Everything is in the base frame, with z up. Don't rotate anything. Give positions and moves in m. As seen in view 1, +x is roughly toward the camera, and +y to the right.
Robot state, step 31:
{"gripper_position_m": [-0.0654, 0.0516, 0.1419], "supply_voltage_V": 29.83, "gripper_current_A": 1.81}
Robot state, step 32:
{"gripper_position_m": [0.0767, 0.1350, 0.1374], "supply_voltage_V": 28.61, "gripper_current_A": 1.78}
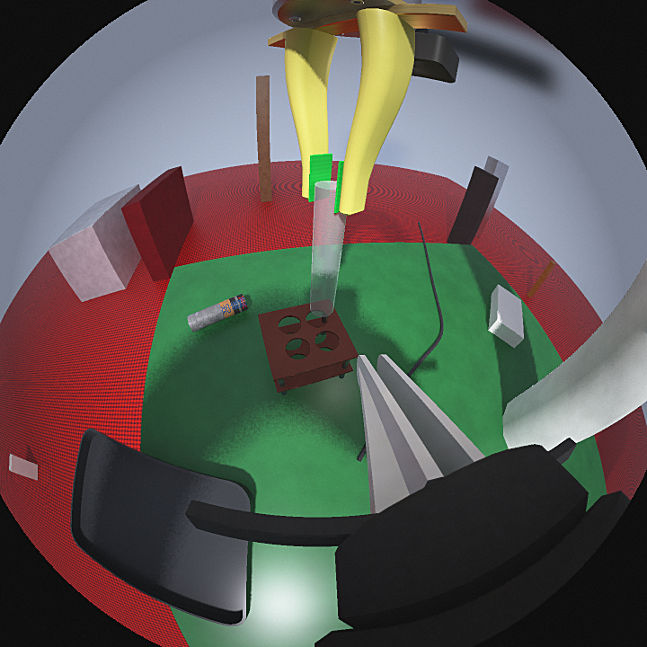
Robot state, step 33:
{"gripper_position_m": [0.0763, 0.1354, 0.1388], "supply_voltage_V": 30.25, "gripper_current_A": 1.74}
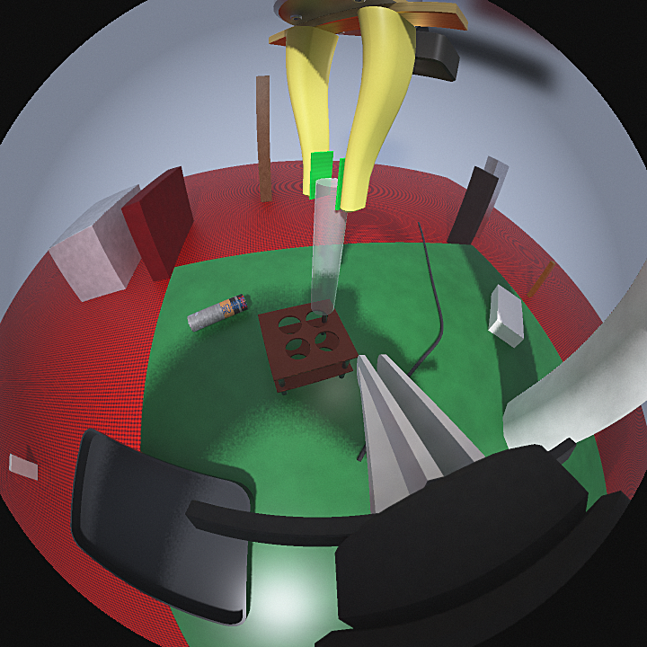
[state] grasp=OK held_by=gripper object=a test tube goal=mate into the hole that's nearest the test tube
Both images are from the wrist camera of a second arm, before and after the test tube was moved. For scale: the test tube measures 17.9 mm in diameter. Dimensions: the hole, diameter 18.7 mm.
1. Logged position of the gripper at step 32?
[0.0767, 0.1350, 0.1374]
